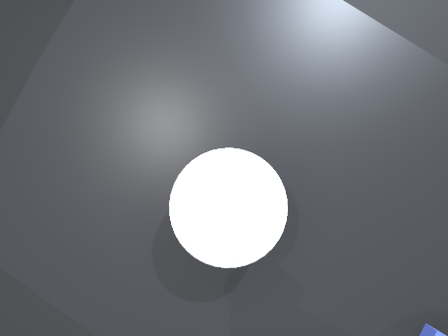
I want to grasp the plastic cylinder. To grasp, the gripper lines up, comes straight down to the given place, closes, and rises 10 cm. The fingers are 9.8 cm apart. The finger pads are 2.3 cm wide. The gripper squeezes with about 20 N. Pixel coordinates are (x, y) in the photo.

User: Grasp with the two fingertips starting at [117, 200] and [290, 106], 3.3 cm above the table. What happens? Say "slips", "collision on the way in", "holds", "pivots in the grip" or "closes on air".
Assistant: slips
